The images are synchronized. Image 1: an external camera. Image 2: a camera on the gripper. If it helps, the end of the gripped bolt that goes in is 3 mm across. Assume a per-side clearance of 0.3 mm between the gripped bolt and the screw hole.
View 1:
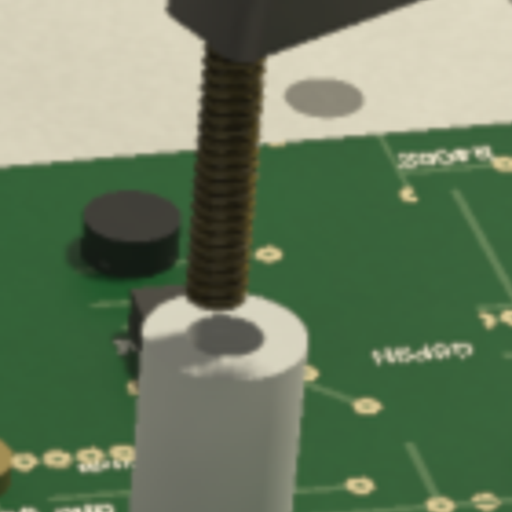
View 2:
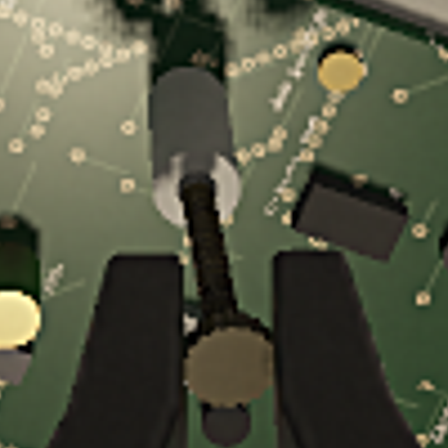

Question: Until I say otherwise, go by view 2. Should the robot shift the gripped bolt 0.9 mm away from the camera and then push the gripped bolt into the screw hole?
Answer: No. Tilt the gripped bolt's back end 3 deg left and 2 deg toward the camera, pivoting on its tip. Then make that move, and guide it straight in.
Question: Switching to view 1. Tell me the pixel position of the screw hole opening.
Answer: (225, 335)
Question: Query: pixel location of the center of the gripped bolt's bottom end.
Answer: (215, 298)
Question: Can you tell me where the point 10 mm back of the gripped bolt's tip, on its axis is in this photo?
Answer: (230, 111)
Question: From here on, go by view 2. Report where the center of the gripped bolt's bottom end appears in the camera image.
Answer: (197, 196)
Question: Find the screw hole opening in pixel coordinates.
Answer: (197, 189)
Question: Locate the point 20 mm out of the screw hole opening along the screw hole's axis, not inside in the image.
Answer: (212, 325)
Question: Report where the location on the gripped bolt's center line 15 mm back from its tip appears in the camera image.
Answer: (218, 302)
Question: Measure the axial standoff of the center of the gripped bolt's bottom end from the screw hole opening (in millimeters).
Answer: 2.5 mm
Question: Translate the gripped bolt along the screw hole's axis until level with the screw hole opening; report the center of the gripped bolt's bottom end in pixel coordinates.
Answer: (196, 181)
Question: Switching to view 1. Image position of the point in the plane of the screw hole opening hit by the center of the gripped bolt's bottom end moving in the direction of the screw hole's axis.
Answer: (211, 342)
